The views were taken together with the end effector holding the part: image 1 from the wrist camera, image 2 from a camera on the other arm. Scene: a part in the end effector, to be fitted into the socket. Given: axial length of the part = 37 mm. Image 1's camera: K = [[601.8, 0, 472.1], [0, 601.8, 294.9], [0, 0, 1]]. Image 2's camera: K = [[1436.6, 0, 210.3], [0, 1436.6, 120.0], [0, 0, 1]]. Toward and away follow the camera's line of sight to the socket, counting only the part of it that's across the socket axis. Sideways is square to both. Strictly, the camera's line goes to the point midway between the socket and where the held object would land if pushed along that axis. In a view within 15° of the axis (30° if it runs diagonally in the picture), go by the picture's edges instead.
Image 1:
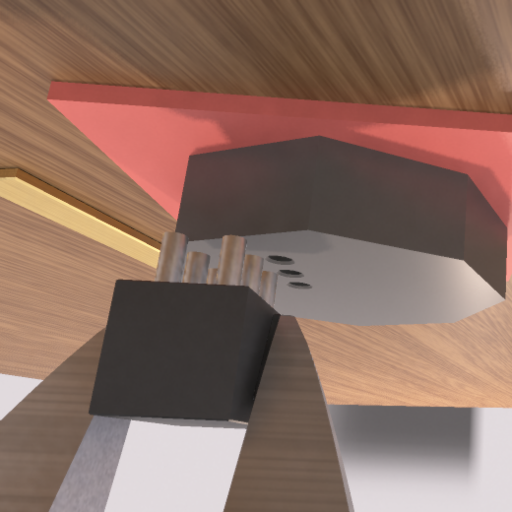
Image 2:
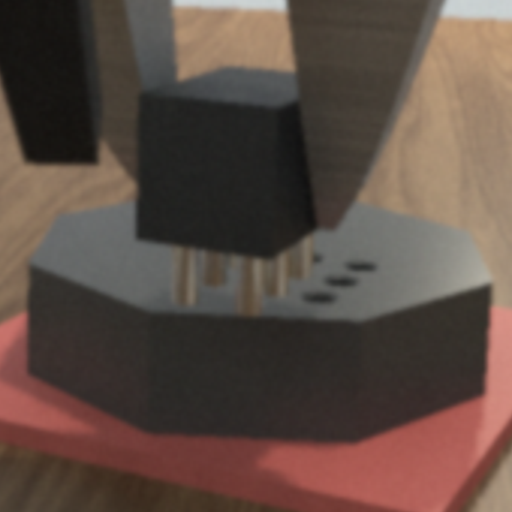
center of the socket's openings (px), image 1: (268, 272)
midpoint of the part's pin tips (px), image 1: (226, 256)
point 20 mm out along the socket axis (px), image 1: (259, 342)
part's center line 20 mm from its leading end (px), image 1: (212, 343)
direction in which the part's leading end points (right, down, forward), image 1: [0.04, -0.96, 0.27]
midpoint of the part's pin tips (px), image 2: (243, 287)
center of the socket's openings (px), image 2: (312, 276)
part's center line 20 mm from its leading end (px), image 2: (247, 179)
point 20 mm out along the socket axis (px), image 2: (316, 179)
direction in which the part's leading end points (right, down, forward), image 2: [-0.03, 0.98, 0.19]
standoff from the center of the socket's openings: 7 mm
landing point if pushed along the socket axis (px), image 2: (242, 324)
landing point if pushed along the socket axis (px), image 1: (230, 228)
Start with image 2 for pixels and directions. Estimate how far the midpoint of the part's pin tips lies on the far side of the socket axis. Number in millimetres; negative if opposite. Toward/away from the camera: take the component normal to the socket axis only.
-31
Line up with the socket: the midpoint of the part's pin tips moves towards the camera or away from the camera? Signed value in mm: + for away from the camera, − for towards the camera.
31
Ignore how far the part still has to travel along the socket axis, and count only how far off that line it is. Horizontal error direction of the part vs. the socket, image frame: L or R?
L
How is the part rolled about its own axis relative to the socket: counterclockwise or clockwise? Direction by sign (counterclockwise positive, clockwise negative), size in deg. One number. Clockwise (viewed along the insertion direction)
1.1
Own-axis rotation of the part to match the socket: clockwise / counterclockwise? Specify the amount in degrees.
1.1° clockwise
